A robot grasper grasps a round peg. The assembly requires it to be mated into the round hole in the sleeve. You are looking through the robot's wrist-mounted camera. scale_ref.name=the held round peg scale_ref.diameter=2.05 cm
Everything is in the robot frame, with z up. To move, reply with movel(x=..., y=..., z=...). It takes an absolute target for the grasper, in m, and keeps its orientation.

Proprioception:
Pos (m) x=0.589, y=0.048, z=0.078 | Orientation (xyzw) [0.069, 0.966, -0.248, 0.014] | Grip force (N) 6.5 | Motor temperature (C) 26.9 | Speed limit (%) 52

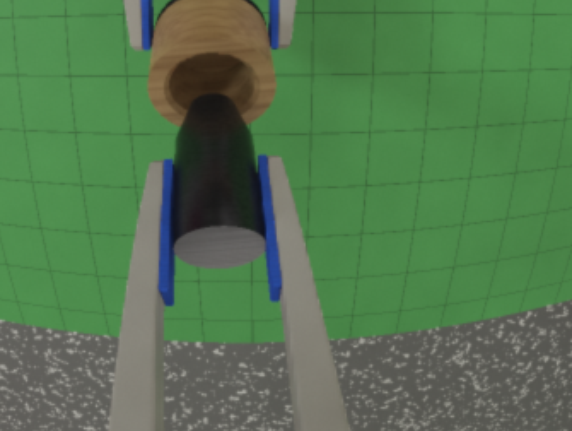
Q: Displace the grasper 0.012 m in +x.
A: movel(x=0.601, y=0.048, z=0.078)
